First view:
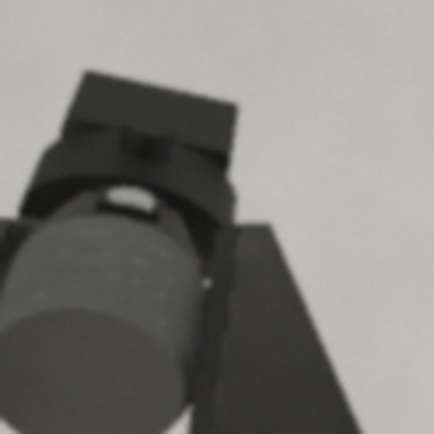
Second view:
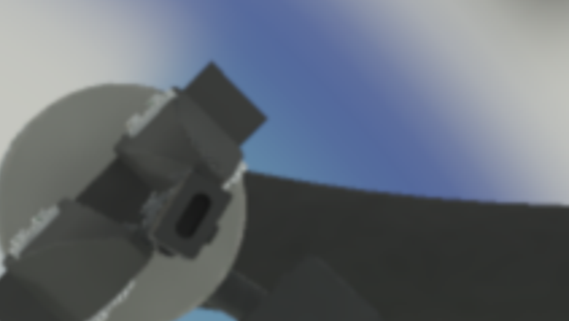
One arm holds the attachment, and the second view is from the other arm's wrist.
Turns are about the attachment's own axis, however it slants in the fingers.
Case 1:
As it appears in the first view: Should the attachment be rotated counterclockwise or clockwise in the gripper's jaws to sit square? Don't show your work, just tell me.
counterclockwise

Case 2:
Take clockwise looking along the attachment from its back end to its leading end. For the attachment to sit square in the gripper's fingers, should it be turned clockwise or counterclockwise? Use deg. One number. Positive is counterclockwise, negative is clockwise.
12.6

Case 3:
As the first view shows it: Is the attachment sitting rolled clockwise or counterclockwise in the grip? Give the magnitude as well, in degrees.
12.6° clockwise
